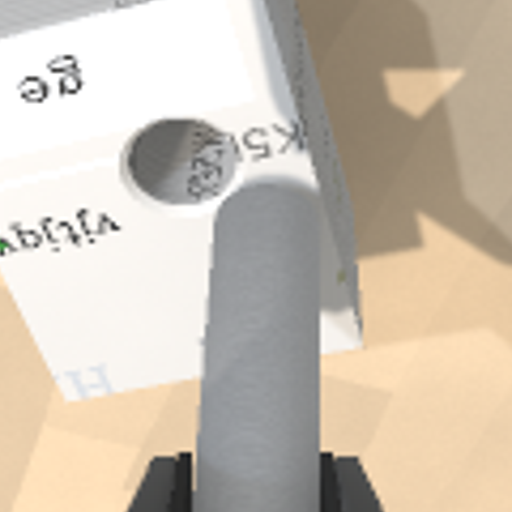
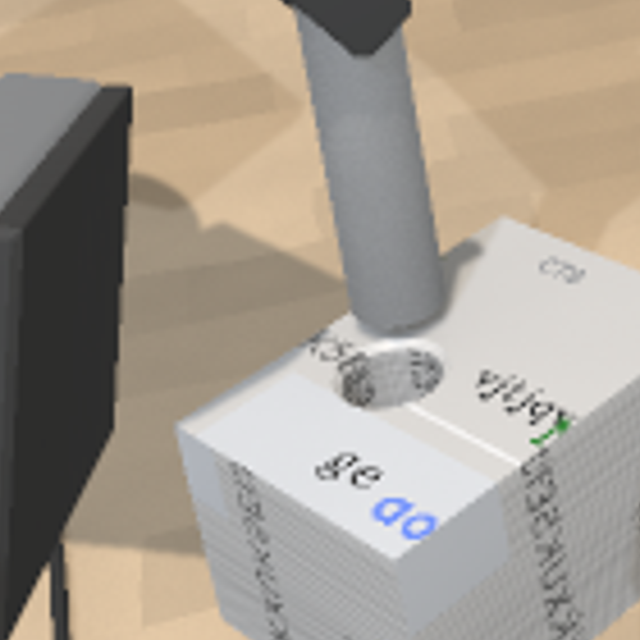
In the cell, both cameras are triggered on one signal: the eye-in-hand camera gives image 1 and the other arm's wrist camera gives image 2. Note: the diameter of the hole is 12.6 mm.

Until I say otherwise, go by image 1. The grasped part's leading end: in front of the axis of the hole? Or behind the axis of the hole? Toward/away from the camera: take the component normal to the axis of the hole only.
Behind
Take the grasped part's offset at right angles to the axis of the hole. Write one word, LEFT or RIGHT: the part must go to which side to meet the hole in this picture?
LEFT
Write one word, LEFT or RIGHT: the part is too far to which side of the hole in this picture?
RIGHT
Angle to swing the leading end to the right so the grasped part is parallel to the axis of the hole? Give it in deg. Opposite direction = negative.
-2
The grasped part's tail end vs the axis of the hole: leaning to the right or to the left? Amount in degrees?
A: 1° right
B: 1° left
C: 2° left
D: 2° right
C
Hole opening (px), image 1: [181, 167]
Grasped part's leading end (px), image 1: [266, 225]
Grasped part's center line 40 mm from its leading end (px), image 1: [257, 482]
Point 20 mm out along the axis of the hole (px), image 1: [174, 279]
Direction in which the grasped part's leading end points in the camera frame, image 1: [0.03, -0.77, 0.64]
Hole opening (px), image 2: [391, 372]
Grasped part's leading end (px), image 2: [398, 299]
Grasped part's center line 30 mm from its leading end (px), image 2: [361, 93]
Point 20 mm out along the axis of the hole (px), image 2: [363, 231]
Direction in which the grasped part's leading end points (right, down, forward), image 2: [0.12, 0.92, 0.37]
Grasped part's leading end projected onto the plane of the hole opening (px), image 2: [401, 317]
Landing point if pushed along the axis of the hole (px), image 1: [266, 211]
